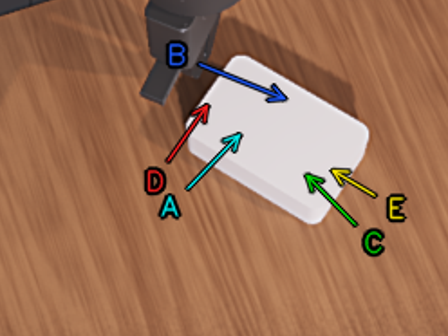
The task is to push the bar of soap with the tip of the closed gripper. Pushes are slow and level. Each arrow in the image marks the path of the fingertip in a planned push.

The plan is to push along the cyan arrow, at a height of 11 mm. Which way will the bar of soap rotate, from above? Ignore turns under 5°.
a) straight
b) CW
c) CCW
b
